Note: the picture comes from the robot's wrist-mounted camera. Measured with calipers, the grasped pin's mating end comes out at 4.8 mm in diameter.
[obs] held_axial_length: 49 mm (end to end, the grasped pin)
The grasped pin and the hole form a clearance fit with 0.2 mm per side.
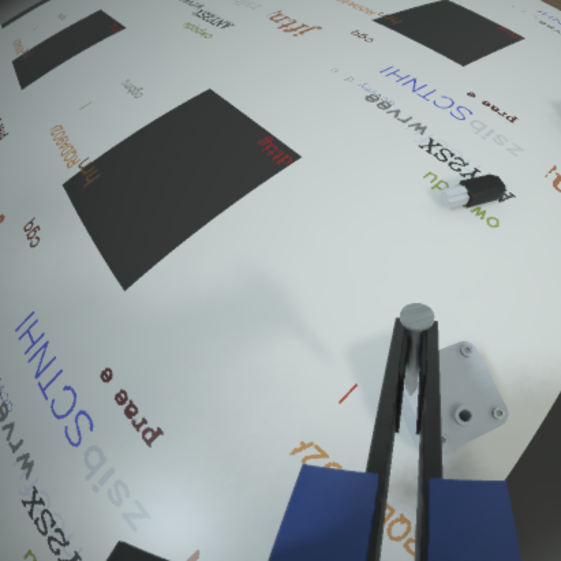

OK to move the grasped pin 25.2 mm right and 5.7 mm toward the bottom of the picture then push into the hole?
Not yet. Swing the grasped pin's tail end 7 degrees right and 16 degrees toward the bottom of the picture, pivoting on its leading end. Then make that move, and push it straight in.
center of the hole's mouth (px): [465, 415]
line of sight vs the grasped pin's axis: 30 degrees
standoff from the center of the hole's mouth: 9.0 mm
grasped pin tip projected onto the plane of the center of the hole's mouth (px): [407, 400]
